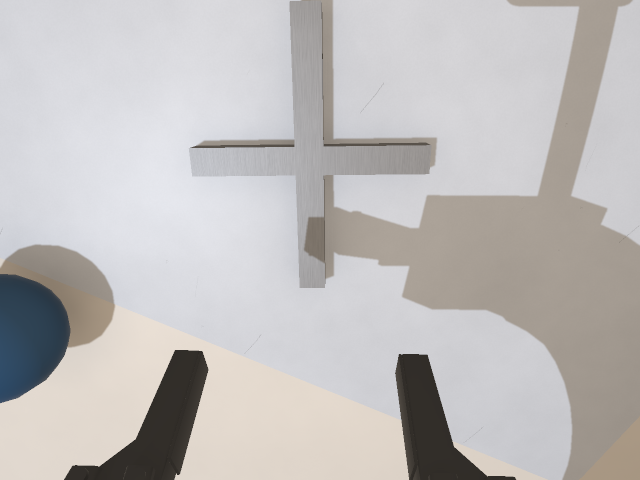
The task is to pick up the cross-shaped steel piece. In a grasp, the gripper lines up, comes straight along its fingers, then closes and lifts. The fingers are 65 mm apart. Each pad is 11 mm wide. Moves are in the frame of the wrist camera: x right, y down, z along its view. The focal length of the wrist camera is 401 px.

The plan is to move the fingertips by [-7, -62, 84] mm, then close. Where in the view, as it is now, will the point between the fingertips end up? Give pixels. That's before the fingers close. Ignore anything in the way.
[296, 203]

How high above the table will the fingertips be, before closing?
5 mm

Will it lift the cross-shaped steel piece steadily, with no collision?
Yes.
